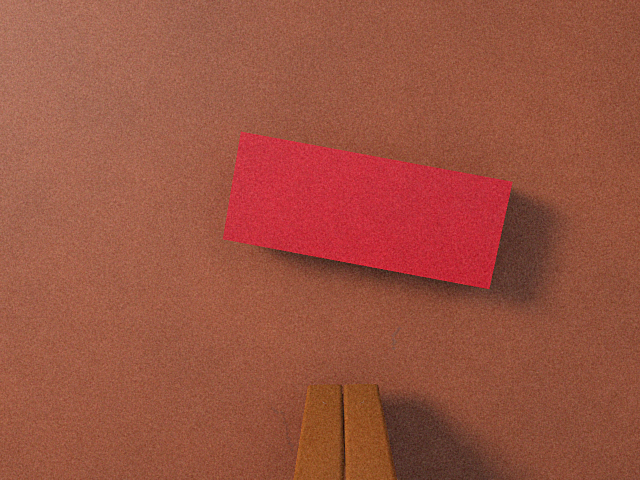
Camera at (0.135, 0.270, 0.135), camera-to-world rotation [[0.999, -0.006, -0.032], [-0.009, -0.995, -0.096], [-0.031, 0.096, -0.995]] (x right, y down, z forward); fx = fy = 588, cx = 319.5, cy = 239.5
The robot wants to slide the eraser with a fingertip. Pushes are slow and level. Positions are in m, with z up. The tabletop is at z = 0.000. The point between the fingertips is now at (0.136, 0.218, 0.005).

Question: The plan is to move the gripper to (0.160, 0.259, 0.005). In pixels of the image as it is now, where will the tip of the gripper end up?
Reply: (453, 230)

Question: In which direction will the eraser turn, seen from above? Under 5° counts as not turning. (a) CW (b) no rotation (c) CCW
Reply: c
